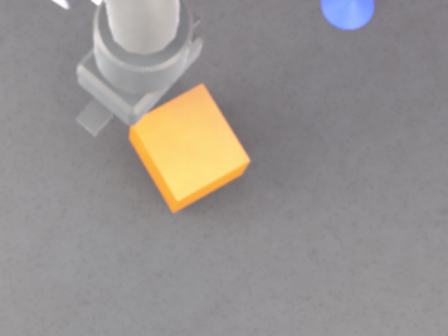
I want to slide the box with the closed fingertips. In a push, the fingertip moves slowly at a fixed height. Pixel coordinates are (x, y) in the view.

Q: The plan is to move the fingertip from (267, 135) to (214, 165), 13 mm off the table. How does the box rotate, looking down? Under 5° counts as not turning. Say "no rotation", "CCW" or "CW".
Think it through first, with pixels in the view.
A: In the view, it goes mostly left.
The center of mass is at (187, 149). Projected to the push's height, it's at (186, 153).
The push's line passes below the center of mass.
Pushing left, below the center of mass, turns it clockwise.
Answer: CW
